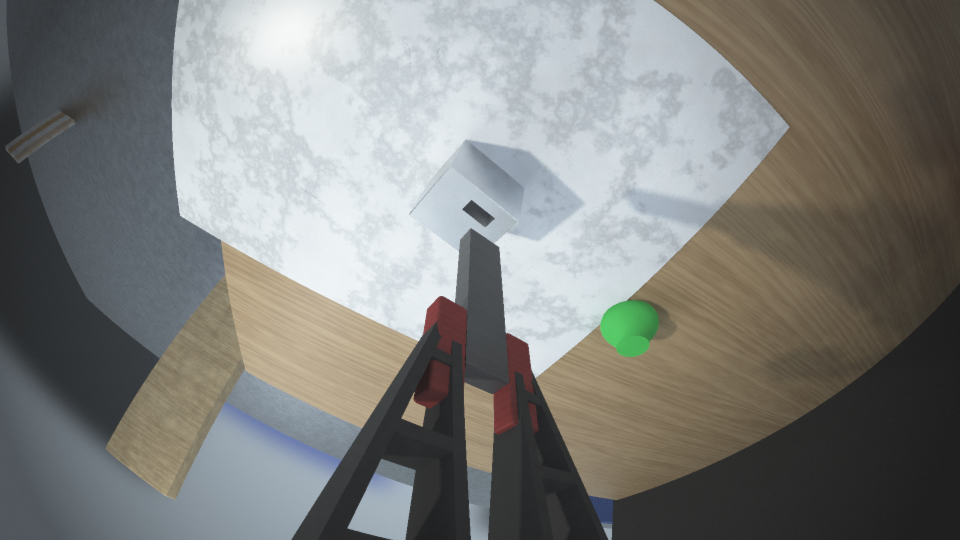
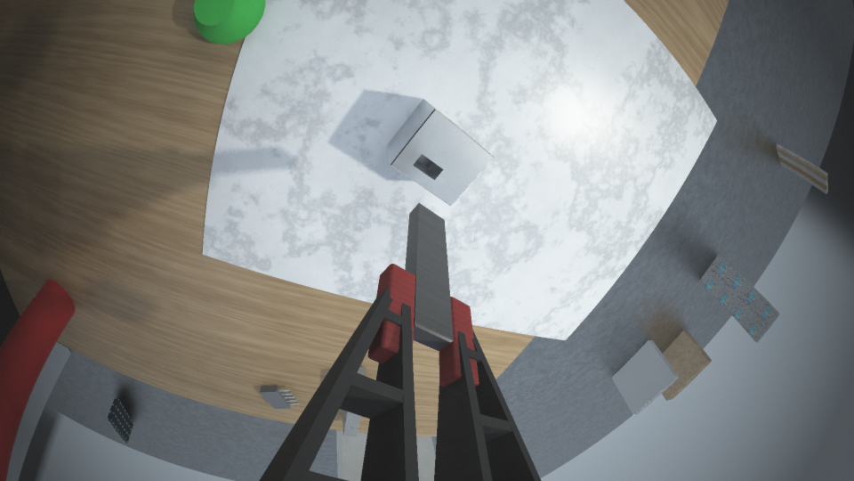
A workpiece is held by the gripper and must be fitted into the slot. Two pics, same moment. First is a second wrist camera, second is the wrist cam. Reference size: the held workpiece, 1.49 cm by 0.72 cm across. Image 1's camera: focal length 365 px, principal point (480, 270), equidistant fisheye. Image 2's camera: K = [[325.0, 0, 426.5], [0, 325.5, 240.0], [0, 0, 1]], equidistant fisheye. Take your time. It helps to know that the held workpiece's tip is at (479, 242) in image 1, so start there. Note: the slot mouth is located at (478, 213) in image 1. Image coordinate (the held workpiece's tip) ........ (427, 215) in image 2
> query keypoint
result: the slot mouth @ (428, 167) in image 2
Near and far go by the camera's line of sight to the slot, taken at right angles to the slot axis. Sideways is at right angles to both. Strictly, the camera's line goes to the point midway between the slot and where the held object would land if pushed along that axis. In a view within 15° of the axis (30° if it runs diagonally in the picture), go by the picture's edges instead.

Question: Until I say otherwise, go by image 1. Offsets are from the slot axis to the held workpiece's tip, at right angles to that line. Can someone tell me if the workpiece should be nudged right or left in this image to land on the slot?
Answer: It should be nudged left.
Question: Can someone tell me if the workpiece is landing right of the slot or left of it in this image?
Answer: It's landing right of it.
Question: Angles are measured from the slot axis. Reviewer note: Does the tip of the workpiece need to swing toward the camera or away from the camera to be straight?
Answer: The tip needs to swing 6° toward the camera.
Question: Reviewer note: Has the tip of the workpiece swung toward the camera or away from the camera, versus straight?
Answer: The tip has swung 6° away from the camera.
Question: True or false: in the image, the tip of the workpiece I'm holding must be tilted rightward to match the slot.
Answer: True
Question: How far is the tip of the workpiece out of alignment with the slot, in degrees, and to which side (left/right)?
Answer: 8 degrees, left
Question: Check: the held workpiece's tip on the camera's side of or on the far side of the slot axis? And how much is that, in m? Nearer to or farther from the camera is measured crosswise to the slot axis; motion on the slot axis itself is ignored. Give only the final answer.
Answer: 0.0113 m to the camera's side
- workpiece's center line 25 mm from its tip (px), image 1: (479, 280)
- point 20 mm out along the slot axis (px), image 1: (471, 236)
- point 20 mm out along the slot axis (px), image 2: (435, 181)
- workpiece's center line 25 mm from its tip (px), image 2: (427, 249)
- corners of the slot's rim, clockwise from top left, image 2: (421, 153), (443, 169), (434, 180), (412, 165)
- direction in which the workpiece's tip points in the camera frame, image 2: [0.00, -0.60, 0.80]
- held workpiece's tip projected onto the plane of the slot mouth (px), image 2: (415, 184)
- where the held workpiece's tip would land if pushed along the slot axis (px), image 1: (492, 198)
